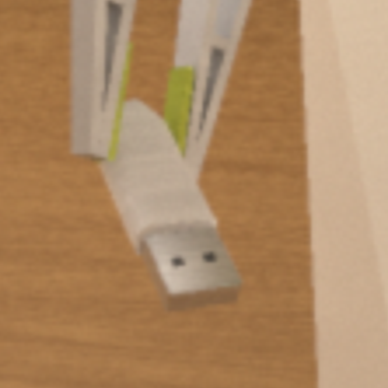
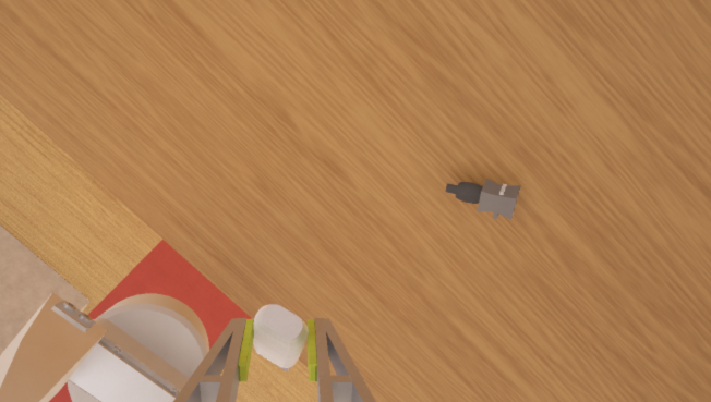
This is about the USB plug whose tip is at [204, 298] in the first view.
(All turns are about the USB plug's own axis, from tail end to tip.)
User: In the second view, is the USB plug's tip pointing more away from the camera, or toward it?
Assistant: away
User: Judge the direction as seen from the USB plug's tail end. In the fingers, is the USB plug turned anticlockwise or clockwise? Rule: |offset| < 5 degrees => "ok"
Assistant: clockwise
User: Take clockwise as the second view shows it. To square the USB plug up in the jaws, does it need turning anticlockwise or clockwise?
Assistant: anticlockwise
